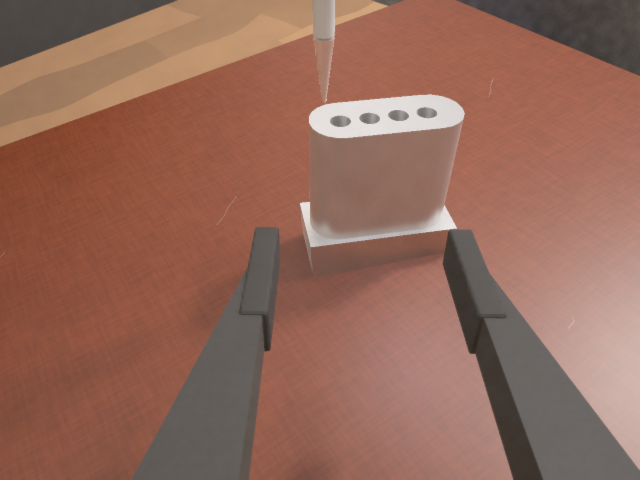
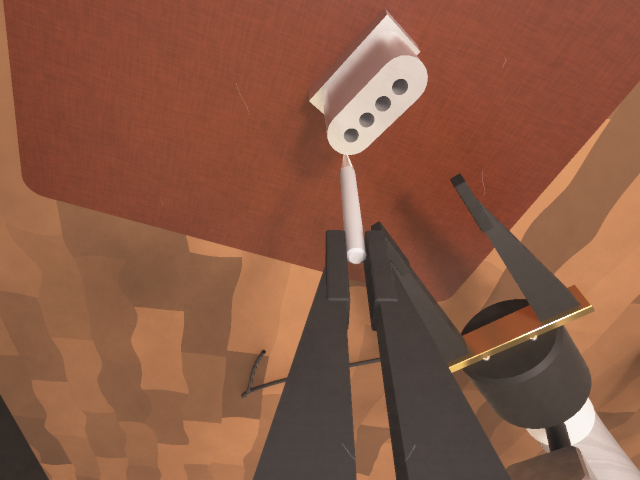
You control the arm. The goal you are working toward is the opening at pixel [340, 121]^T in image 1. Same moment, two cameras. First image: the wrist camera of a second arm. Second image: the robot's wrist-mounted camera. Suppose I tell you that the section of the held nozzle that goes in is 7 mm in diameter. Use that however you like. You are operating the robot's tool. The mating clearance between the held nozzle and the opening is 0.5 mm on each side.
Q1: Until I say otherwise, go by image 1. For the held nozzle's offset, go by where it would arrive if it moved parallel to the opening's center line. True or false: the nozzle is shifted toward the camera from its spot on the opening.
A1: True
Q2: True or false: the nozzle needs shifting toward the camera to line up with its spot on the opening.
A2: False
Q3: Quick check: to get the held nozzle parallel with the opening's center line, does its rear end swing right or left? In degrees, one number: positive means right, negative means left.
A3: 1
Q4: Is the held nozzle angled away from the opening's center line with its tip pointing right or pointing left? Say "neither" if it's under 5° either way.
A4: neither
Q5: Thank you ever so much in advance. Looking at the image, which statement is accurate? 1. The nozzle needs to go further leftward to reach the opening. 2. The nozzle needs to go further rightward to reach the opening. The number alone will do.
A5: 2
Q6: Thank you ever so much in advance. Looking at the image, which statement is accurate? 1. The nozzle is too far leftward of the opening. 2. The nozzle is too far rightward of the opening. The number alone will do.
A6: 1
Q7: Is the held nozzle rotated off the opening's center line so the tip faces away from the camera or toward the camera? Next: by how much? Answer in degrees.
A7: toward, 4°
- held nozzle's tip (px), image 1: (324, 101)
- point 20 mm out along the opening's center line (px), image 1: (342, 71)
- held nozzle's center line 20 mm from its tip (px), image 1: (323, 46)
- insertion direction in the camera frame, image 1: [0.00, 0.71, 0.70]
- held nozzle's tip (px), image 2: (345, 152)
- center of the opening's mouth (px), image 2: (351, 135)
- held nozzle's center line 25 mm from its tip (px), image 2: (347, 174)
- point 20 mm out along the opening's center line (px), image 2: (355, 152)
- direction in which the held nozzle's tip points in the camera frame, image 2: [0.01, -0.57, 0.82]
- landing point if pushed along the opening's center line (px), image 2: (343, 145)
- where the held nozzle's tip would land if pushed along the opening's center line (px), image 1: (323, 124)
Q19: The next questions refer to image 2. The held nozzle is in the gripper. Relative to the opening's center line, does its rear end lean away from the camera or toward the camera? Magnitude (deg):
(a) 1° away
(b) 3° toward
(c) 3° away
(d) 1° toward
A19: b
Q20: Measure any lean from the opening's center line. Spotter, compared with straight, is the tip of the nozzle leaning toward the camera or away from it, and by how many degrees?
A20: Away from the camera, 3°
